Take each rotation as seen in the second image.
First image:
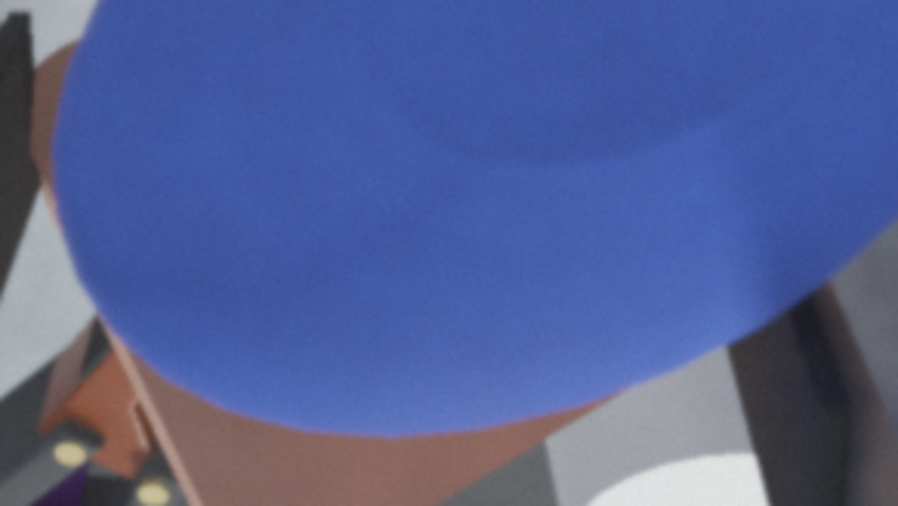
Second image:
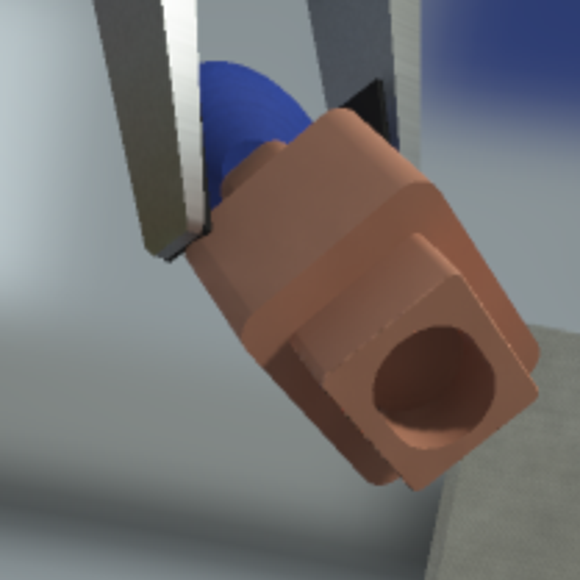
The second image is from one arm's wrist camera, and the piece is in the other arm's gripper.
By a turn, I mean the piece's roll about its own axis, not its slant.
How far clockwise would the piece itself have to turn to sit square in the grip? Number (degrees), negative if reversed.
-29
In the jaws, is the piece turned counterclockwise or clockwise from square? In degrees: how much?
clockwise, 29°
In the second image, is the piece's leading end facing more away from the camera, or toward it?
toward
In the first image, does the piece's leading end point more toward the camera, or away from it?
away
